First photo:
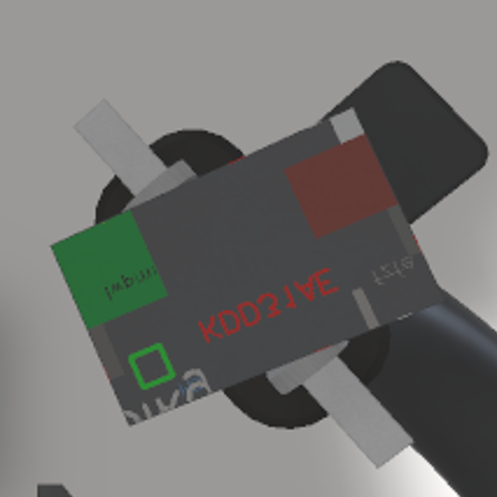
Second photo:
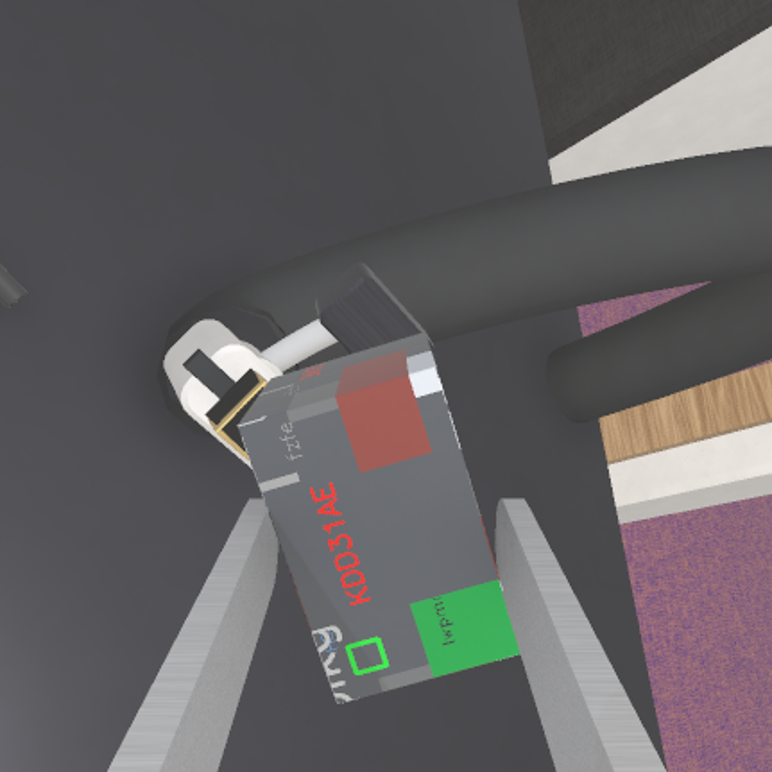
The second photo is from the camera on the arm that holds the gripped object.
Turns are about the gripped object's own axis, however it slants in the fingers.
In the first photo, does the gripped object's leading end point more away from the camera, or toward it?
toward
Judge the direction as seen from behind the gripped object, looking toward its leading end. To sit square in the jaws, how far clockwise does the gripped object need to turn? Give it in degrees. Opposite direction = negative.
17
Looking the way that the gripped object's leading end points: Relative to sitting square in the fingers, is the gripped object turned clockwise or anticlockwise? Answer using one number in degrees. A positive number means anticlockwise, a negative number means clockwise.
17
